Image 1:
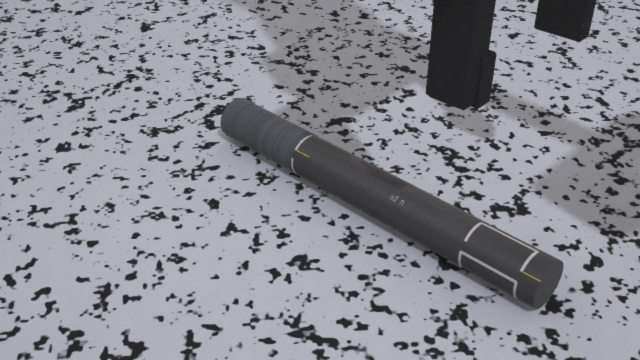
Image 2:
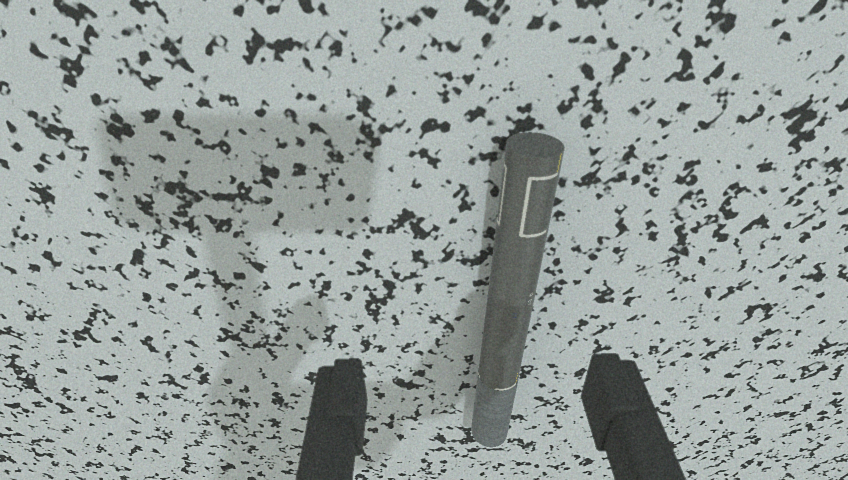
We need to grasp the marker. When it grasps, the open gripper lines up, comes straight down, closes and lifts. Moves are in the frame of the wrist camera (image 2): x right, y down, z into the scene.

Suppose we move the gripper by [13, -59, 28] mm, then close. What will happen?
It's held firmly, and lifts cleanly.

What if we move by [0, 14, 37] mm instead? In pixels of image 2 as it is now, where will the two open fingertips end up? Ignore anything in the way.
[379, 389] and [545, 386]

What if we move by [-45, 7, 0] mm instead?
[170, 408] and [389, 404]

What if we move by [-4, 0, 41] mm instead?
[368, 343] and [530, 339]
